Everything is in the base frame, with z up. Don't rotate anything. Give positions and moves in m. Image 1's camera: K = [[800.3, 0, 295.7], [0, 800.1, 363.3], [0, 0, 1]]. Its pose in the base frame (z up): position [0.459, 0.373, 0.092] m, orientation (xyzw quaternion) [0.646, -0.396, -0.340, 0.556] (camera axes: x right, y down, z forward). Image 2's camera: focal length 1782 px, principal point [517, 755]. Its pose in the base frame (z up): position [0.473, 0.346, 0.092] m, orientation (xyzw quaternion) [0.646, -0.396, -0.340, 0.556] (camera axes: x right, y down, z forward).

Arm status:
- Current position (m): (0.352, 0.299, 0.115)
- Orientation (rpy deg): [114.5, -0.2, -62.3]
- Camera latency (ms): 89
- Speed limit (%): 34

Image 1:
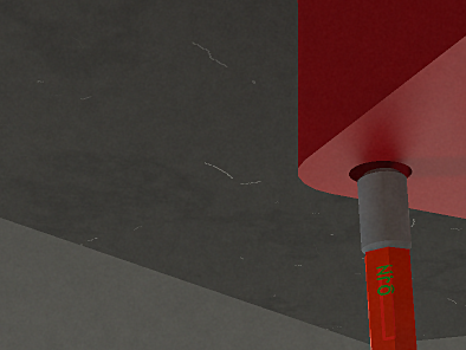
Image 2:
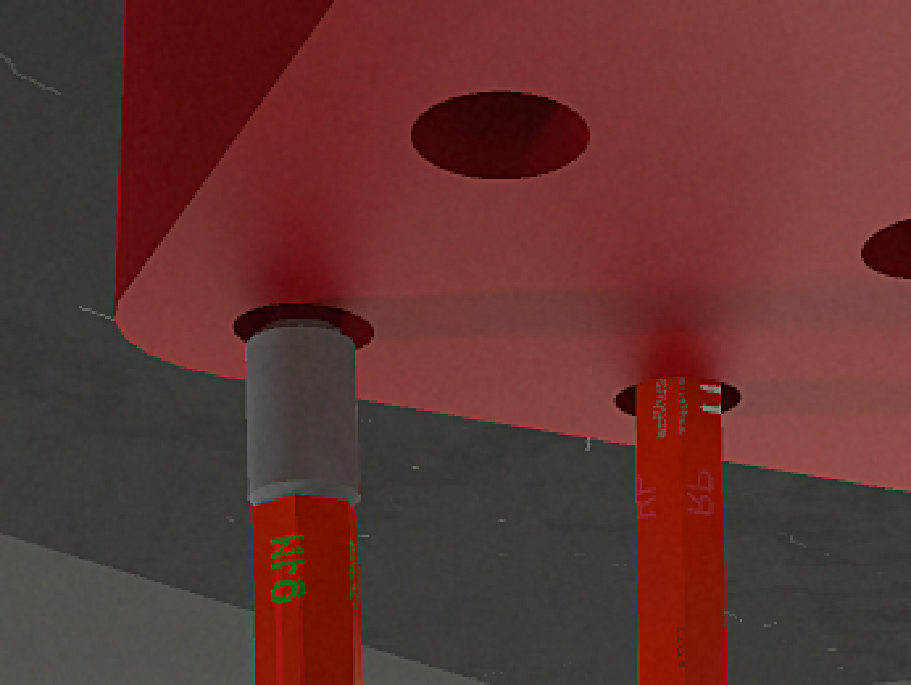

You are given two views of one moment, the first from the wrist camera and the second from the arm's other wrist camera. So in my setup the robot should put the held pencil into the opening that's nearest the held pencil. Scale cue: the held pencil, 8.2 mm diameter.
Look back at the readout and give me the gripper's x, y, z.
(0.352, 0.299, 0.115)
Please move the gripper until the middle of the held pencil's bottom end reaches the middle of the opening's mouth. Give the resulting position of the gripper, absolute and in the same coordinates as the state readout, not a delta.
(0.350, 0.298, 0.114)
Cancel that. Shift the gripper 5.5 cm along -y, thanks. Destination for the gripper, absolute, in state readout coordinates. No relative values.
(0.352, 0.244, 0.115)
